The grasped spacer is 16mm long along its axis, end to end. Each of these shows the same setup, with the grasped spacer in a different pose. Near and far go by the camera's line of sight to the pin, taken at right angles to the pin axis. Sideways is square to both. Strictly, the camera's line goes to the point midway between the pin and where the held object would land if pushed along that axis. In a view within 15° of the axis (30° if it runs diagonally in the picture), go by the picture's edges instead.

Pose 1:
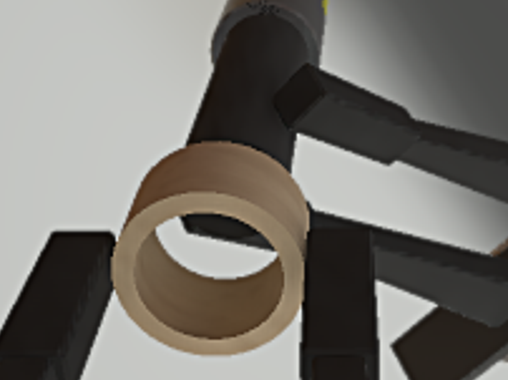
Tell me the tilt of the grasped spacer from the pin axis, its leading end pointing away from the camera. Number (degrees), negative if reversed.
2
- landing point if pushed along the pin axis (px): (224, 210)
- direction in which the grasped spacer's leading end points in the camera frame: [0.01, -0.48, 0.88]
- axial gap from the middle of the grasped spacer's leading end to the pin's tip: 3.2 mm

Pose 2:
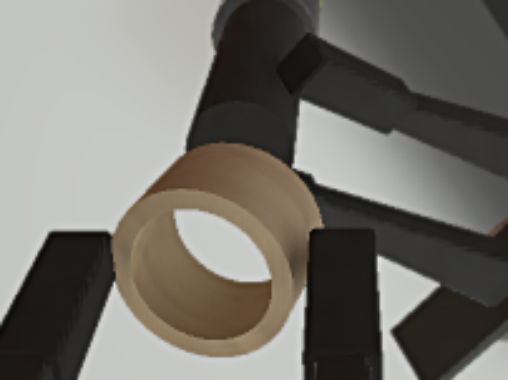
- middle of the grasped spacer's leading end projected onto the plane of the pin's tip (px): (245, 184)
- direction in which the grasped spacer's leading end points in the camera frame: [0.25, -0.45, 0.86]
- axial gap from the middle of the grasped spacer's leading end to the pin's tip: 12.8 mm

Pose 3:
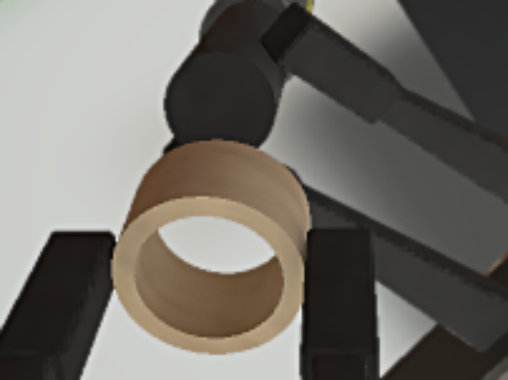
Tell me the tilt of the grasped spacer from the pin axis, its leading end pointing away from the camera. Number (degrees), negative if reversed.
-11
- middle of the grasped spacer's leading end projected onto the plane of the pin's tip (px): (229, 196)
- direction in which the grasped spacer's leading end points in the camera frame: [0.02, -0.53, 0.85]
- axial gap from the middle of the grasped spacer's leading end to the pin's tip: 9.7 mm

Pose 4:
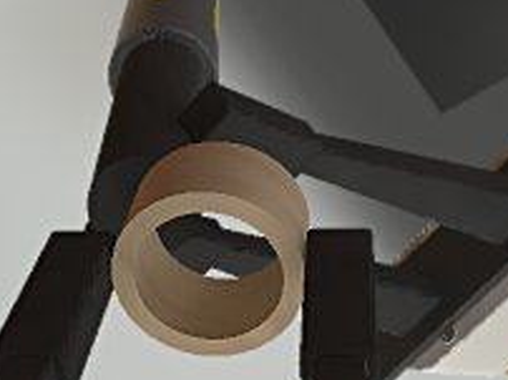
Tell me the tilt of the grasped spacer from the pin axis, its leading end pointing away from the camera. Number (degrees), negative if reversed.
-1
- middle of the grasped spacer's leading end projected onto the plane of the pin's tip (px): (221, 207)
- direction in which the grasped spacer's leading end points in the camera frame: [0.02, -0.48, 0.88]
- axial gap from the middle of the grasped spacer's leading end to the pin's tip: 4.3 mm

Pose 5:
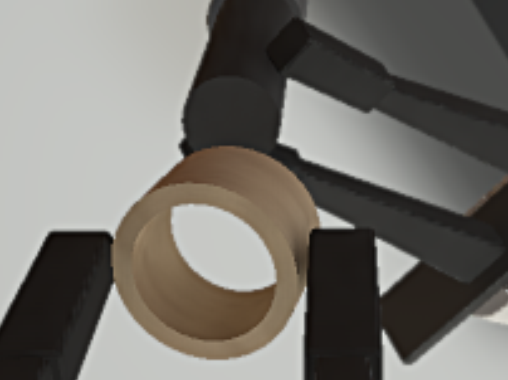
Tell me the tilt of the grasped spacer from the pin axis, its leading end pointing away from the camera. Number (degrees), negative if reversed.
4
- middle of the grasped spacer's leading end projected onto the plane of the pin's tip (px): (251, 146)
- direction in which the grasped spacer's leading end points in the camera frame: [0.20, -0.37, 0.91]
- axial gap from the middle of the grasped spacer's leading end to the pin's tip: 29.4 mm

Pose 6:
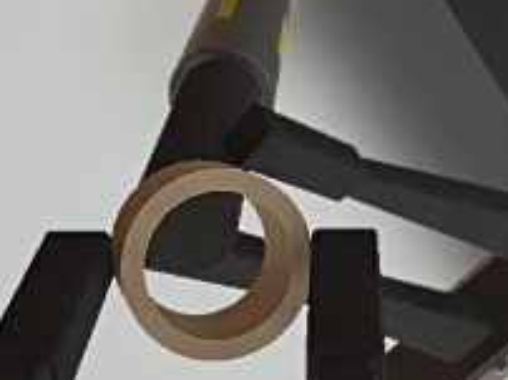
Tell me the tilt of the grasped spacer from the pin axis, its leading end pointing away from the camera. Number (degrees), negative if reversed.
25
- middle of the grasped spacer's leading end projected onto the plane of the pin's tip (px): (205, 225)
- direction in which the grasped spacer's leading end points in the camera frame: [-0.30, -0.12, 0.95]
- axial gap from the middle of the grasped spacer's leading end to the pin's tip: 7.2 mm

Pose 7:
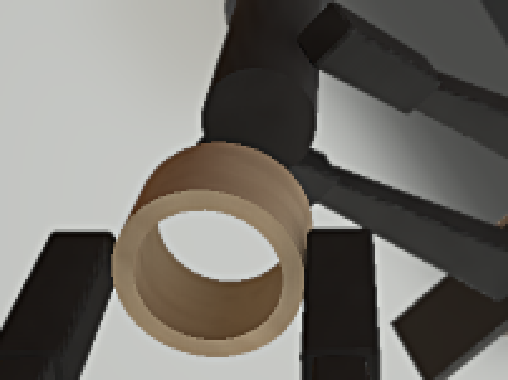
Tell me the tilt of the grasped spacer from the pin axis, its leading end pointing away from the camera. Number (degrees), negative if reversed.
1
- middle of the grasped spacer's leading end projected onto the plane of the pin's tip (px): (229, 200)
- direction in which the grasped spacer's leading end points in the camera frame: [0.06, -0.46, 0.89]
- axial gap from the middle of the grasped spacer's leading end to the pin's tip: 7.0 mm

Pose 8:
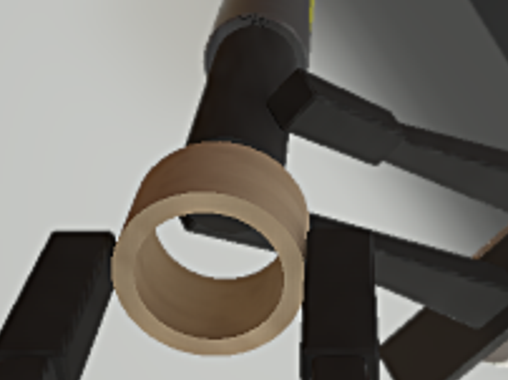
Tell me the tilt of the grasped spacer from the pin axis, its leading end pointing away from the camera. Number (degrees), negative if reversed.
0
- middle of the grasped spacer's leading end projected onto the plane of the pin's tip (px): (229, 186)
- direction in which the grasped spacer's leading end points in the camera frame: [0.01, -0.48, 0.88]
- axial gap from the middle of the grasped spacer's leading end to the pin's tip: 11.2 mm
